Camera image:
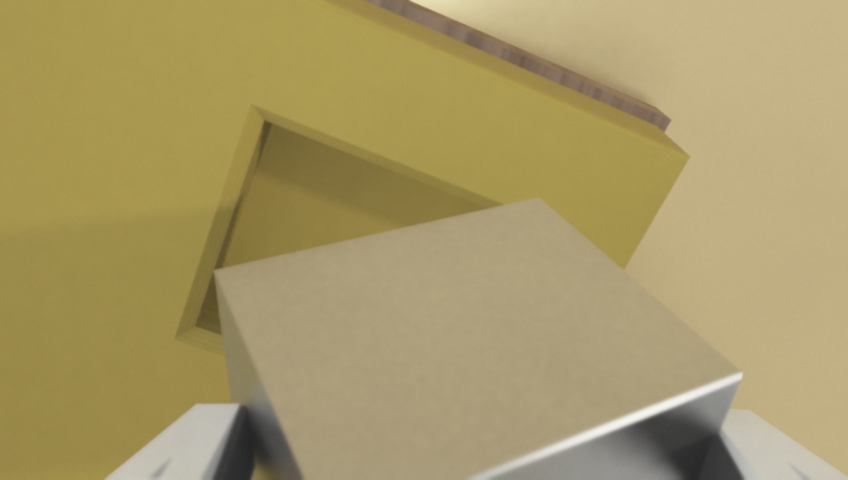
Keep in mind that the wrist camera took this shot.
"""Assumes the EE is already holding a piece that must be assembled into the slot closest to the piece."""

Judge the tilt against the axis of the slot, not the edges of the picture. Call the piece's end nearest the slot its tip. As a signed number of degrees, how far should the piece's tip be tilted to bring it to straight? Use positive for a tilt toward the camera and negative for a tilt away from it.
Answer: -8°
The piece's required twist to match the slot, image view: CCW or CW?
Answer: CW
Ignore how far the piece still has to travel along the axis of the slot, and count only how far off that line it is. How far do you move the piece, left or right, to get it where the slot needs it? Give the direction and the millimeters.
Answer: 2.7 mm left
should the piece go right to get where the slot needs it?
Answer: no
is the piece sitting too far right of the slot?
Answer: yes
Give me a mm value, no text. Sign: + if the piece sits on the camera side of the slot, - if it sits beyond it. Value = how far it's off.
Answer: 5.1
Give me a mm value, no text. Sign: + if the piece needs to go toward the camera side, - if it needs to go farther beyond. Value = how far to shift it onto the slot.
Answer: -5.1
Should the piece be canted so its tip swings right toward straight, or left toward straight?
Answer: Right
